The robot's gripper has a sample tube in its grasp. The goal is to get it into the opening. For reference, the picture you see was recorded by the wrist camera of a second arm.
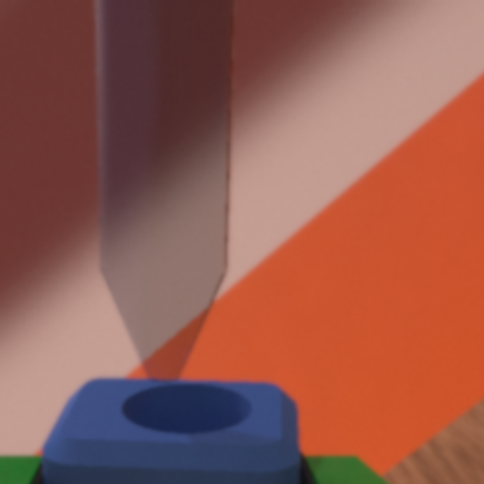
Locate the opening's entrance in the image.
(186, 407)
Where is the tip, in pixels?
(163, 378)
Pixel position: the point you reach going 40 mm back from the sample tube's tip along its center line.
(165, 31)
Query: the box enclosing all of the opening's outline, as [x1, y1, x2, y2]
[121, 383, 251, 433]
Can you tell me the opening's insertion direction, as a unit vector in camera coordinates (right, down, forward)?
[0.00, 0.91, 0.41]
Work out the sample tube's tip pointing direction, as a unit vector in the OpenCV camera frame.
[-0.01, 0.94, 0.34]
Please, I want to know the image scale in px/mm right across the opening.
7.6
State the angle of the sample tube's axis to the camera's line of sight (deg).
73°
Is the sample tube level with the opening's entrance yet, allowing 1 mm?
No
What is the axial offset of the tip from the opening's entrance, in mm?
5.2 mm
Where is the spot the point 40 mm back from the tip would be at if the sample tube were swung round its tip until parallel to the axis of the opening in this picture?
(158, 31)
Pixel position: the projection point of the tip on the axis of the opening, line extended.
(186, 369)
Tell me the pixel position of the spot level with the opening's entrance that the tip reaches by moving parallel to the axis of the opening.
(163, 416)
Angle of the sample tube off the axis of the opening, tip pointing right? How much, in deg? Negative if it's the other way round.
-1
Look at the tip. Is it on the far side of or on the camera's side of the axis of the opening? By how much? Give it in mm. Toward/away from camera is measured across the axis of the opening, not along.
Camera's side, 3.1 mm
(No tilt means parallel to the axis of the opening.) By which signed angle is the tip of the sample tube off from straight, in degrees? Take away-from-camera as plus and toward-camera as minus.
-4°
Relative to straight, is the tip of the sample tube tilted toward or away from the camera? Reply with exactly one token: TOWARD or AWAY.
TOWARD
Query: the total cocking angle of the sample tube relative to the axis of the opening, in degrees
4°
